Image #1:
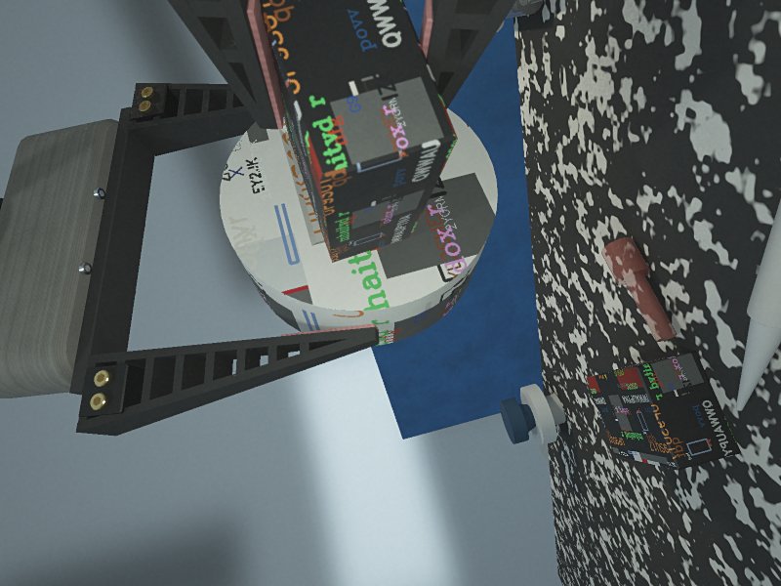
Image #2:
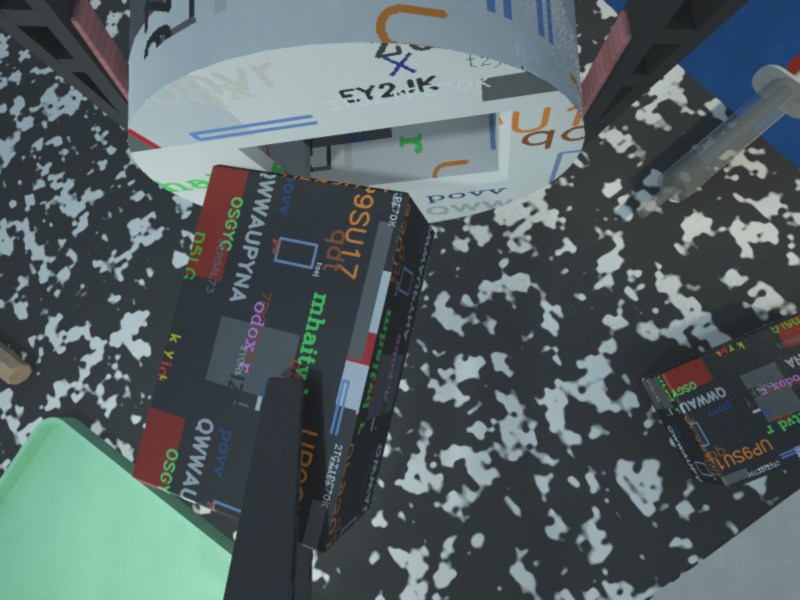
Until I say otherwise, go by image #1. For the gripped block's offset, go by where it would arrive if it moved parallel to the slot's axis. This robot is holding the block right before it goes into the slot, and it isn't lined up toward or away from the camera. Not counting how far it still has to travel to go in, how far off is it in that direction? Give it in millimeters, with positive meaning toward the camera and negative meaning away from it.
+13 mm
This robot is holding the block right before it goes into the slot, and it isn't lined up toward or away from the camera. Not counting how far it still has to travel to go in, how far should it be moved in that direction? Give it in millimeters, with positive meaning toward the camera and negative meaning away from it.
-13 mm
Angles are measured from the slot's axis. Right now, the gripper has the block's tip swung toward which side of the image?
Left
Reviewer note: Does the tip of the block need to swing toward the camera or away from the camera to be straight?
The tip needs to swing 16° toward the camera.
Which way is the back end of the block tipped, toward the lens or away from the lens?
Toward the lens
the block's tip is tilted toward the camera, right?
no
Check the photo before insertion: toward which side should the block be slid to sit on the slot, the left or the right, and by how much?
The left, 1 mm
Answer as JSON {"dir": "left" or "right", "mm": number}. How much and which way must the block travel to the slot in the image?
{"dir": "left", "mm": 1}
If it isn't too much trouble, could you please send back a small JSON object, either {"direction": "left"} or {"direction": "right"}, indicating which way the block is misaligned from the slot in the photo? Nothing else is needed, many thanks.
{"direction": "right"}
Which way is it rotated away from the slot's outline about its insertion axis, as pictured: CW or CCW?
CCW
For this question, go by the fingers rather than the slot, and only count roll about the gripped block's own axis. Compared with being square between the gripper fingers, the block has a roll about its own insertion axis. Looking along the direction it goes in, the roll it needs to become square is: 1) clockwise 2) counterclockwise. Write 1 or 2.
1
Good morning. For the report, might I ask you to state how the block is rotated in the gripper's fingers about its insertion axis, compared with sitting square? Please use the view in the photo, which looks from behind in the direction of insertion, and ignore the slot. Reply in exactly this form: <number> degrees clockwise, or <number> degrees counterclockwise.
21 degrees counterclockwise
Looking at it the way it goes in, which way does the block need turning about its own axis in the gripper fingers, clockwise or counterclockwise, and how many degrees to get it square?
21° clockwise
